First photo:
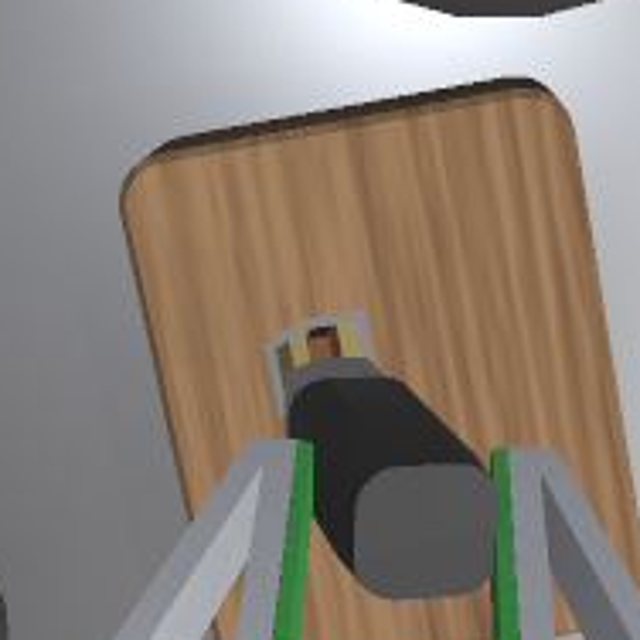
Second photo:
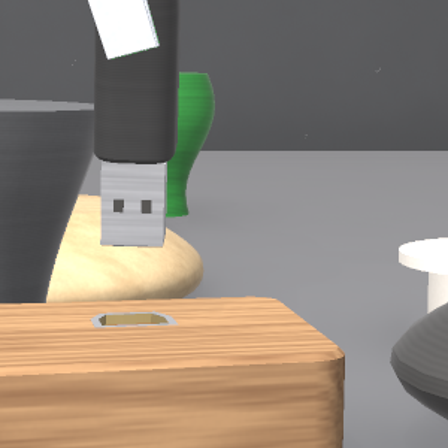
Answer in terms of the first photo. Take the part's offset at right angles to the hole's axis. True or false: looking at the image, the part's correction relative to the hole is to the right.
False

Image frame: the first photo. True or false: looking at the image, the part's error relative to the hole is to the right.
True

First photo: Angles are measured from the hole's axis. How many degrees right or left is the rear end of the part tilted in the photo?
14° right.

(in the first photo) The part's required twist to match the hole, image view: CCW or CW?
CCW
